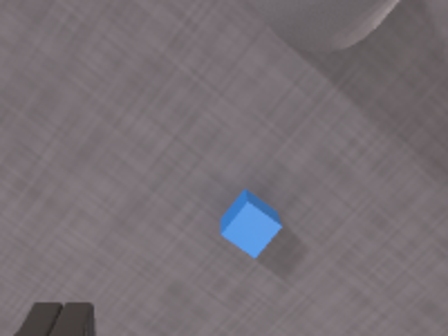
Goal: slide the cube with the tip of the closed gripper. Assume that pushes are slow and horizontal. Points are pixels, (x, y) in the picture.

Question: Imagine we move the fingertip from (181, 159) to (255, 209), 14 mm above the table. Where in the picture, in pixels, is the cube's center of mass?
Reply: (250, 222)

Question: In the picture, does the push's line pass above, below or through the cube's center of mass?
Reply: Above it

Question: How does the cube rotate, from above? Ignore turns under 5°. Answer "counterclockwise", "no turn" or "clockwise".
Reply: clockwise
